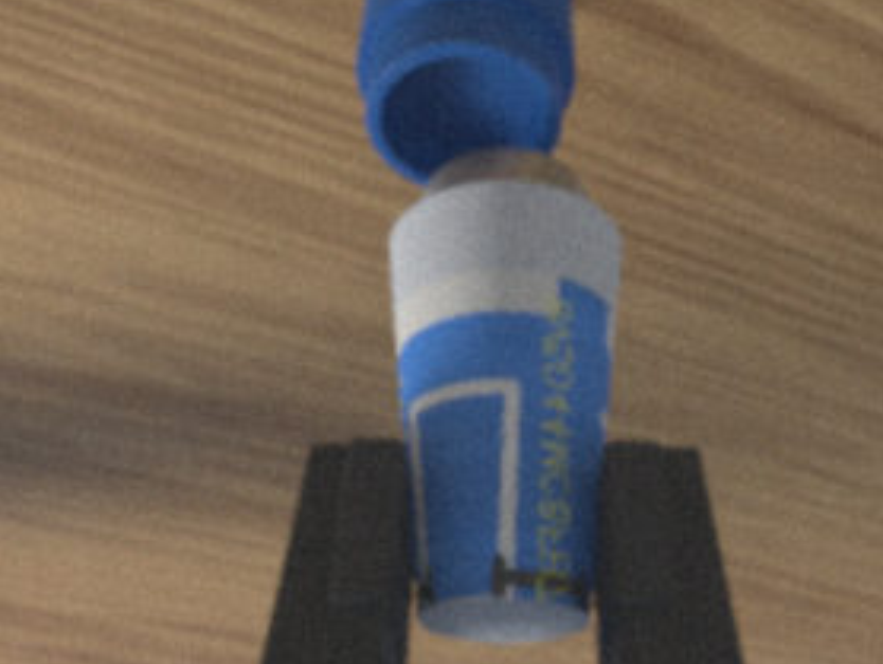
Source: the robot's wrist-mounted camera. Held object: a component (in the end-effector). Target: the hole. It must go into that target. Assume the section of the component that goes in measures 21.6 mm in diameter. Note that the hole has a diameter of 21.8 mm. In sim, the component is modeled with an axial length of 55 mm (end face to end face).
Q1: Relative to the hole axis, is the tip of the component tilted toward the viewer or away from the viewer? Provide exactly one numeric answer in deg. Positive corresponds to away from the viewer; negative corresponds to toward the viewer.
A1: -8
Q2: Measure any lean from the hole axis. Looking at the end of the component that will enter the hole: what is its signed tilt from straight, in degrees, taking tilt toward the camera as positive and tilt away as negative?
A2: 8°
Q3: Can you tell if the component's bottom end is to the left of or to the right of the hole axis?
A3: right
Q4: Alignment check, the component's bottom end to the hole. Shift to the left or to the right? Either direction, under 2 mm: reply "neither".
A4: left
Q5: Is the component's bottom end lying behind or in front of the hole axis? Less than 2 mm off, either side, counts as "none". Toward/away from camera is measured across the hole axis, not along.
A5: behind
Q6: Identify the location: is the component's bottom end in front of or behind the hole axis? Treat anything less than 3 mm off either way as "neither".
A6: behind
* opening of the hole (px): (463, 125)
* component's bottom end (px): (505, 198)
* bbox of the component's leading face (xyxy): [427, 147, 584, 242]
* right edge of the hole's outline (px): (547, 128)
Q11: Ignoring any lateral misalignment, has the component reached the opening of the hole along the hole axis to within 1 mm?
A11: no
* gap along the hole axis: 6.3 mm
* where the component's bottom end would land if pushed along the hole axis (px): (506, 164)
